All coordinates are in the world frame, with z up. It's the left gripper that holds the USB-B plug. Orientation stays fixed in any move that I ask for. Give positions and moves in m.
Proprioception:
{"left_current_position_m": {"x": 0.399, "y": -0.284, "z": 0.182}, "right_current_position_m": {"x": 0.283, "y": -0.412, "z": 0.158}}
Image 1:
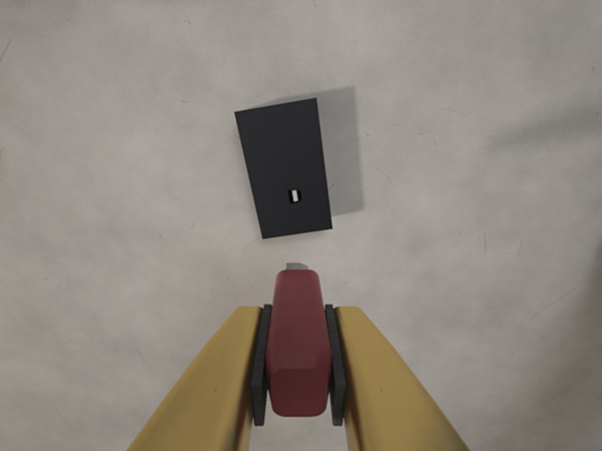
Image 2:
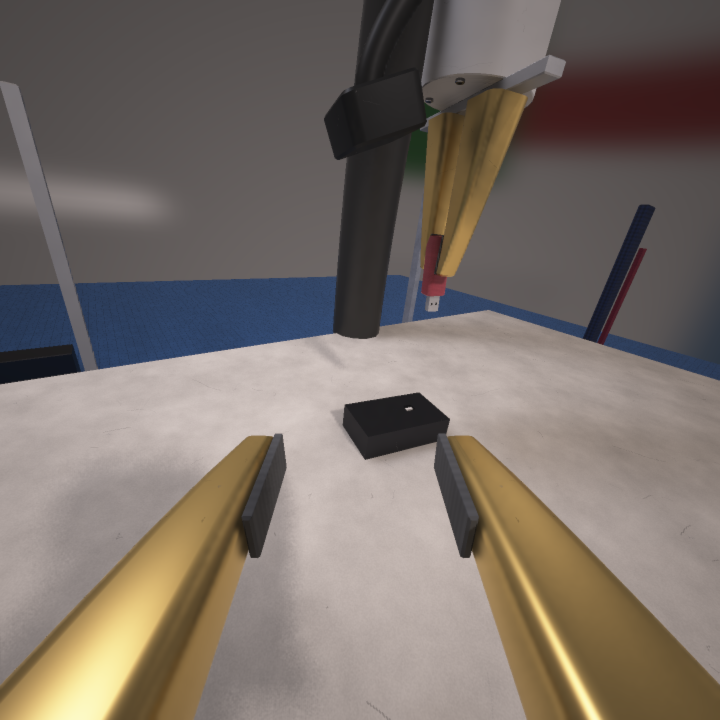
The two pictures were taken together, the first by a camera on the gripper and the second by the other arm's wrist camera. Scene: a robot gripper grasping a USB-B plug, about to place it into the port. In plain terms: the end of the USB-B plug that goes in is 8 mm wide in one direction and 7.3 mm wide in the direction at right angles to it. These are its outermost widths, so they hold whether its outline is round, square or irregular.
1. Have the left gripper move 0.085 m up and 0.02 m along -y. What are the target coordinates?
{"x": 0.399, "y": -0.304, "z": 0.267}
